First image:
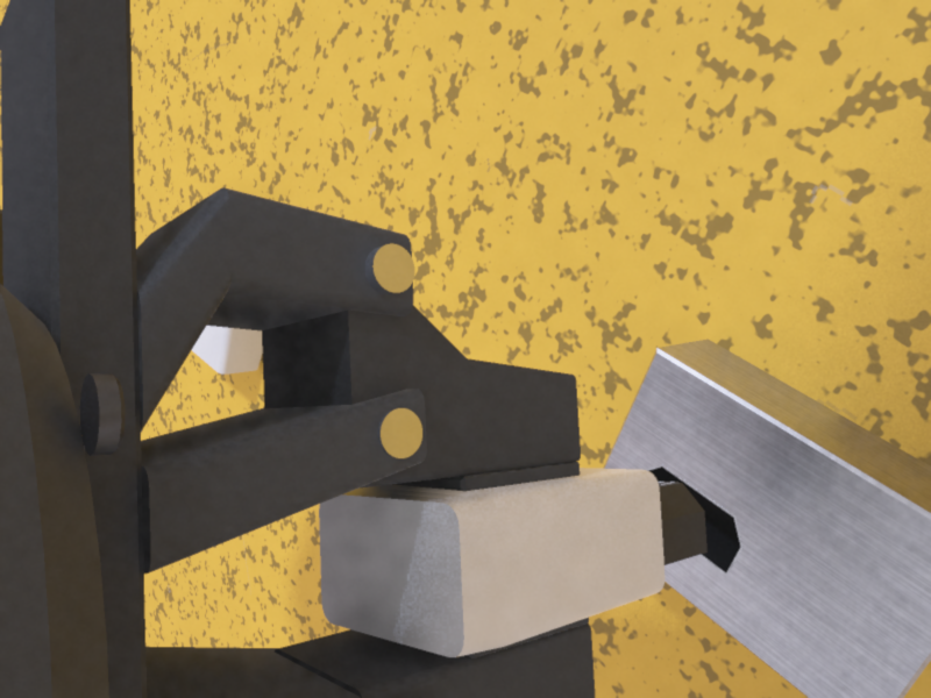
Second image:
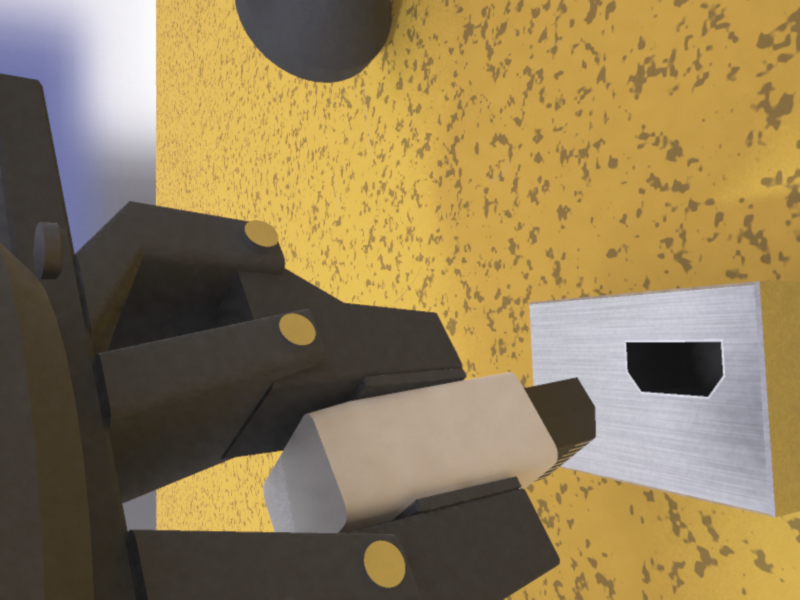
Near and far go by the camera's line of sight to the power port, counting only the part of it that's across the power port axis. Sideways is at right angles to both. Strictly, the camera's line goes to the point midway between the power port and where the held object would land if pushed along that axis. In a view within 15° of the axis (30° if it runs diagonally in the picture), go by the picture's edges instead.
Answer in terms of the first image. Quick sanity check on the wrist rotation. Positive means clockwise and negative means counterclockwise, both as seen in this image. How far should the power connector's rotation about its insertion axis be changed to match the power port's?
34.1°

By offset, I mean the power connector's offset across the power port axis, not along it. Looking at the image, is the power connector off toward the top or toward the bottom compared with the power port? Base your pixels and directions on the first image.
It's off toward the top of the image.

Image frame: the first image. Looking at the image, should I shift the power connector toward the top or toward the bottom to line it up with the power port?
Shift it toward the bottom of the image.

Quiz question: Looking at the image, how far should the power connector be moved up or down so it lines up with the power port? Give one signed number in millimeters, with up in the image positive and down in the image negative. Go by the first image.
-2.9 mm

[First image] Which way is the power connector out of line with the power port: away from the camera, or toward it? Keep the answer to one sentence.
It is out of line toward the camera.

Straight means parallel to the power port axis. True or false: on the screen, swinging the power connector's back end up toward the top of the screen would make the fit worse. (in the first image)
True

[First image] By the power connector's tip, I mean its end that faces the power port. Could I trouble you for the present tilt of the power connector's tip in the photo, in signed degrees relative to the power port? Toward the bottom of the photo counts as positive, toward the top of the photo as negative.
+6.6°
